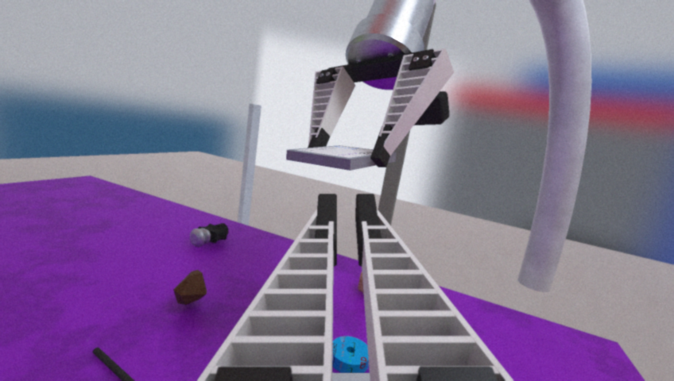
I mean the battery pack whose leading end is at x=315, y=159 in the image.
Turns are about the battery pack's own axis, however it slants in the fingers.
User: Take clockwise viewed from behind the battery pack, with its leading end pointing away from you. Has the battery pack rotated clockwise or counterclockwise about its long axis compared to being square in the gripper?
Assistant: counterclockwise
